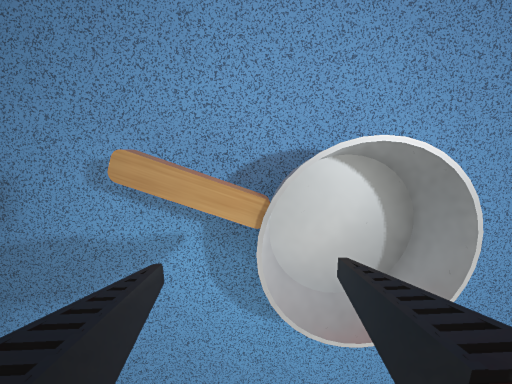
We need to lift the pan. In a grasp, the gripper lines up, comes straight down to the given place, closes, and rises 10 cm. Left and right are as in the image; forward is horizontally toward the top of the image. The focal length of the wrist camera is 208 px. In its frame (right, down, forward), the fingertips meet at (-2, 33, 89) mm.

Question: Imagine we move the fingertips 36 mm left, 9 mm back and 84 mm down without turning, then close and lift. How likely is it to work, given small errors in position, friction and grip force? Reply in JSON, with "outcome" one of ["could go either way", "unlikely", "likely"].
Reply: {"outcome": "unlikely"}
